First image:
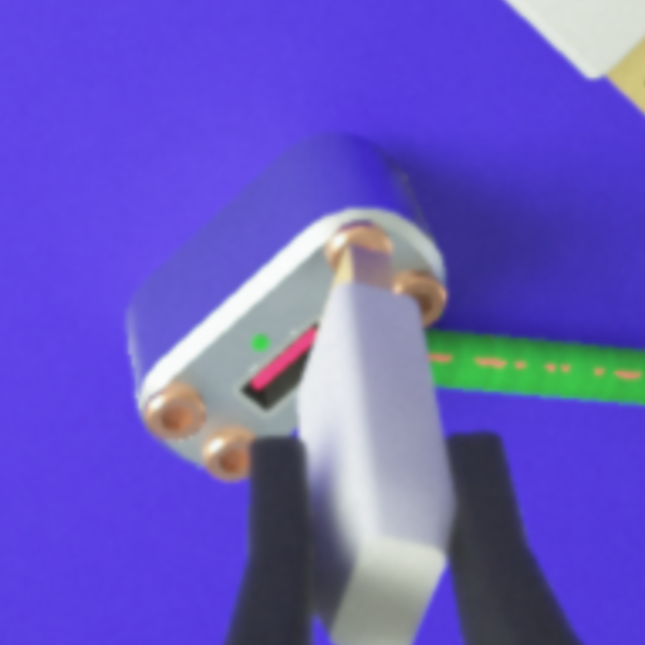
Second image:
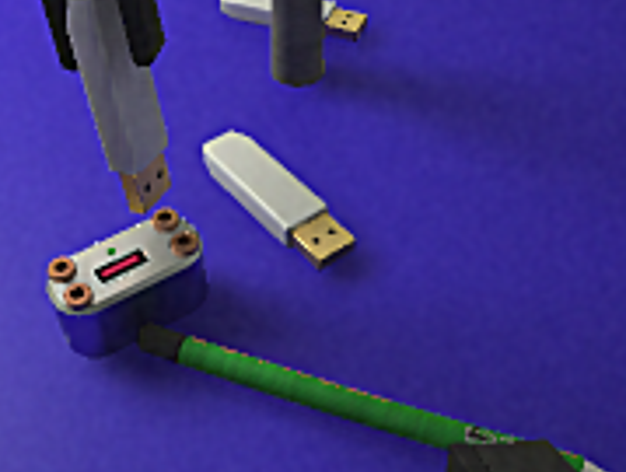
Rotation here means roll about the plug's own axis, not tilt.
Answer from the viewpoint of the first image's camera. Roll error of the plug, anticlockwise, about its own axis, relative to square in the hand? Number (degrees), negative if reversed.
-17
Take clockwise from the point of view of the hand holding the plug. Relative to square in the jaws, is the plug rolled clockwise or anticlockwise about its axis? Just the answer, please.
Clockwise
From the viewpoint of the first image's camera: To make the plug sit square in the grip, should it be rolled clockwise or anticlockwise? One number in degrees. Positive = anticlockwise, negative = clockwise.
+17
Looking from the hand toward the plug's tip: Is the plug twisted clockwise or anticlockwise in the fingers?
Clockwise
